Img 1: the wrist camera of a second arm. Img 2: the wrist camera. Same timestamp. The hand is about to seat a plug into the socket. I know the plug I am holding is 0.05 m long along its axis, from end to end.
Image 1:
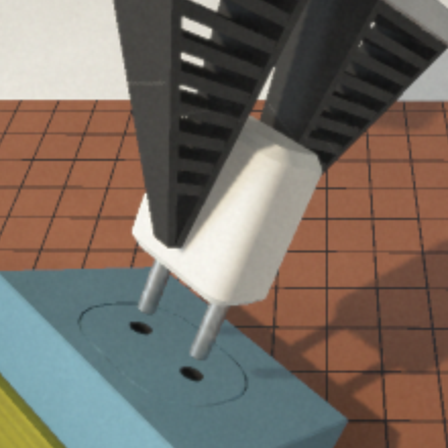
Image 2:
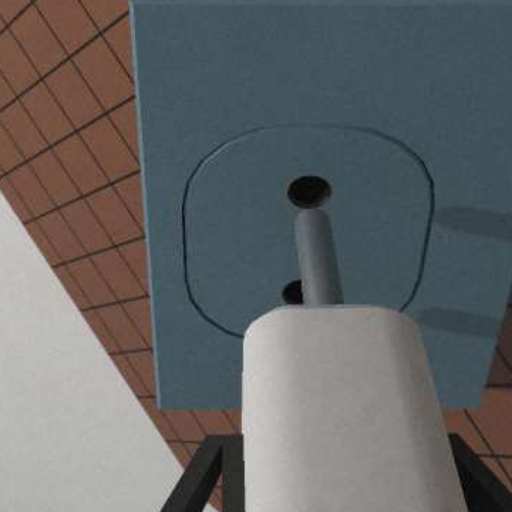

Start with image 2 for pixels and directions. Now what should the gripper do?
It's lined up and straight, so push it straight in.

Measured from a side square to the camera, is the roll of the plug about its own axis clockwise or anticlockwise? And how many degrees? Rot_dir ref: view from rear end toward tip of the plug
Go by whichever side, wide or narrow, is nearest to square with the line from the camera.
clockwise, 8.0°
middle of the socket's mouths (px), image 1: [165, 350]
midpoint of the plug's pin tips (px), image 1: [171, 332]
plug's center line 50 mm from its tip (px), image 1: [253, 126]
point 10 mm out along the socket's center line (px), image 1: [179, 314]
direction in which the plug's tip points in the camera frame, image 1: [-0.41, 0.83, 0.38]
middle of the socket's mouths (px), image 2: [305, 245]
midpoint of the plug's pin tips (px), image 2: [307, 272]
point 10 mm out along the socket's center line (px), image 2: [312, 307]
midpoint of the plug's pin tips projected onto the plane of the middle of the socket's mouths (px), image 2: [304, 244]
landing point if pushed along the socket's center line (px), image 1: [164, 349]
